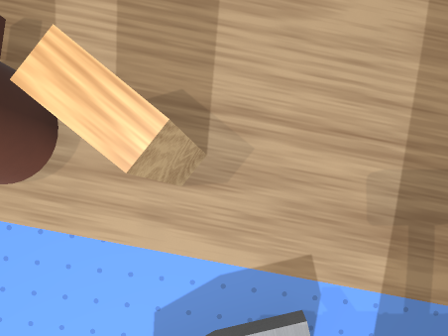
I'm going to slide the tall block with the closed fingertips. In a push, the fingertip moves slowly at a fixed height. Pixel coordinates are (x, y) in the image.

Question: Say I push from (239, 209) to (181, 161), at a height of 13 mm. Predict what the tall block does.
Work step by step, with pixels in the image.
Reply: In the image, it goes mostly left.
The center of mass is at (135, 127). Projected to the push's height, it's at (156, 140).
The push's line passes through the center of mass.
Pushing left, through the center of mass, slides it with almost no turn.
Answer: It slides along with almost no turn.
